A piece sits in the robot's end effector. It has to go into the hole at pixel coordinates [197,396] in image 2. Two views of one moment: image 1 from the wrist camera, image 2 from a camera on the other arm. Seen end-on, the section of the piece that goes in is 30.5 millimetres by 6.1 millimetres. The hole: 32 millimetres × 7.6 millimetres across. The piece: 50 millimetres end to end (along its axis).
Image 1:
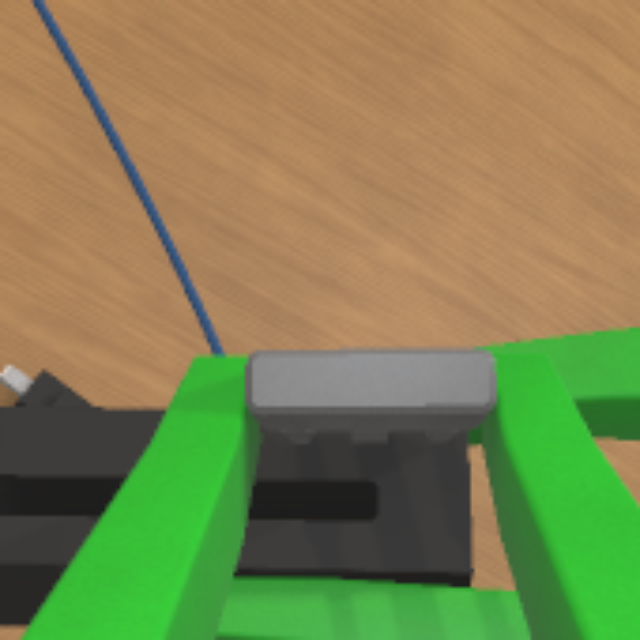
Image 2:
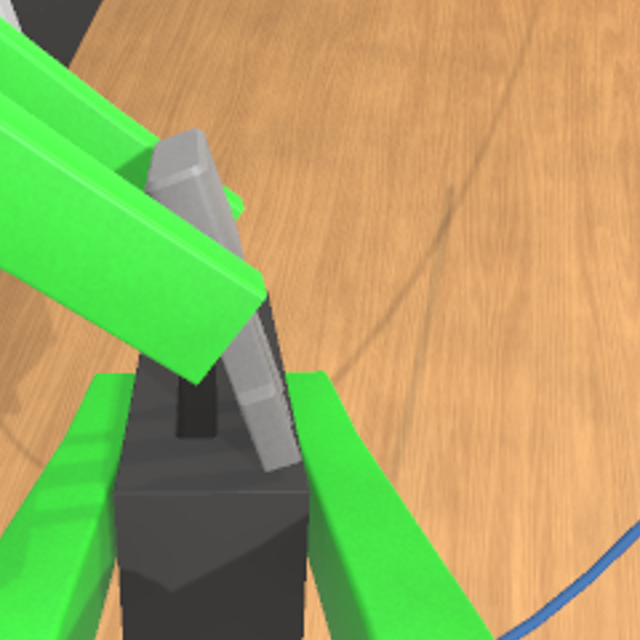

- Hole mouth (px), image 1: (286, 499)
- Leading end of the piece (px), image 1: (370, 426)
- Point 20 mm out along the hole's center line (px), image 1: (278, 451)
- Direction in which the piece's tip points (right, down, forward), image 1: [0.03, 0.22, 0.98]
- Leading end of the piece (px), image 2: (274, 423)
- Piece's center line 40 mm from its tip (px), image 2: (196, 210)
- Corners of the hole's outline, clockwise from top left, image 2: (179, 360), (216, 360), (218, 438), (174, 438)
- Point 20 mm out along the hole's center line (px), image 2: (195, 297)
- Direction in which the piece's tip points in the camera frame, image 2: [0.34, 0.87, 0.37]
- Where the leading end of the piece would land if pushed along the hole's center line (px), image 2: (273, 433)
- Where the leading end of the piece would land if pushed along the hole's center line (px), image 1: (370, 431)

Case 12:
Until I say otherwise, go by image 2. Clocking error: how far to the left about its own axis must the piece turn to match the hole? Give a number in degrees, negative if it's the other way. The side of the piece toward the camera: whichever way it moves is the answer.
1

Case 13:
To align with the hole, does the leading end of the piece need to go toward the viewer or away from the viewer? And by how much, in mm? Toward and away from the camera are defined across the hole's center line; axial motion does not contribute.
Away, 14.0 mm

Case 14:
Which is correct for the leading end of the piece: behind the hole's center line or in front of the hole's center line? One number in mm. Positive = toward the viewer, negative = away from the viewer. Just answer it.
14.0

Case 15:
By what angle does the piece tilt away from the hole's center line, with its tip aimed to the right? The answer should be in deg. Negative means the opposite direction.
19

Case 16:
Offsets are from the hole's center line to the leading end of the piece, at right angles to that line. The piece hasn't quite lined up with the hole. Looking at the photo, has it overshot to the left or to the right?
It has overshot to the right.

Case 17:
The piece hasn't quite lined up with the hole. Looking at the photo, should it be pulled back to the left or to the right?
It should be pulled back to the left.
